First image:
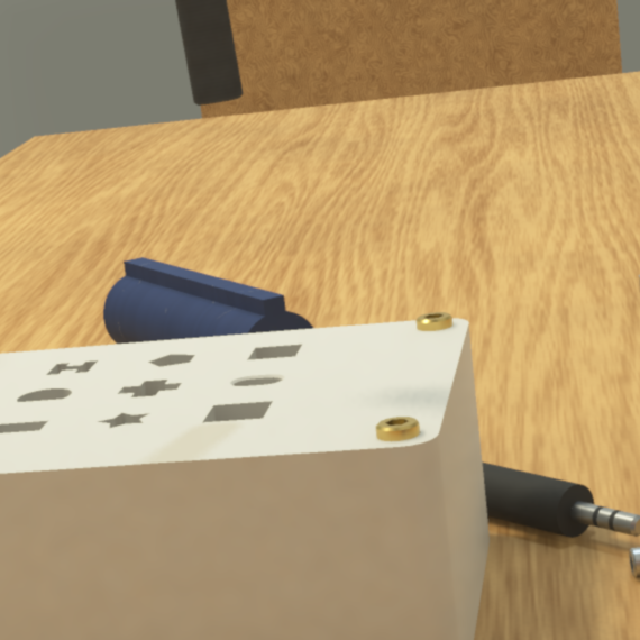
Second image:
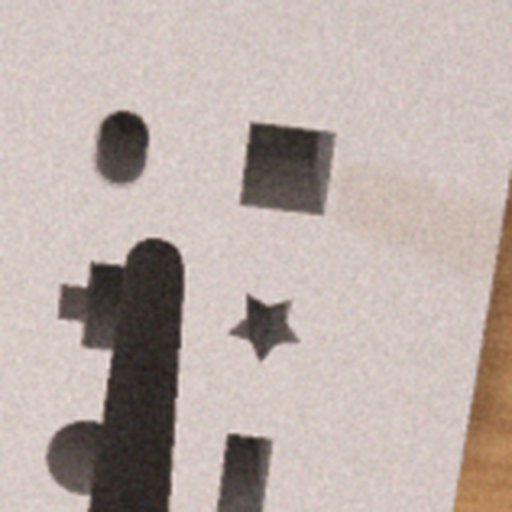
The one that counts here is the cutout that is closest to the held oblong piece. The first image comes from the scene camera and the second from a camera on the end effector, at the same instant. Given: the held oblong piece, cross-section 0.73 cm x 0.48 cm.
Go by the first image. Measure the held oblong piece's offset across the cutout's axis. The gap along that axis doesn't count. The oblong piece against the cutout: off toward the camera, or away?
toward the camera

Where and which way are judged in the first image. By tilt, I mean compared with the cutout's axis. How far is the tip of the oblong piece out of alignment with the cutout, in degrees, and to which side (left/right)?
3.1 degrees, right

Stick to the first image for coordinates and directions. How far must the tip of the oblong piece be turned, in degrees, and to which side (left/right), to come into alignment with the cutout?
3.1 degrees, left
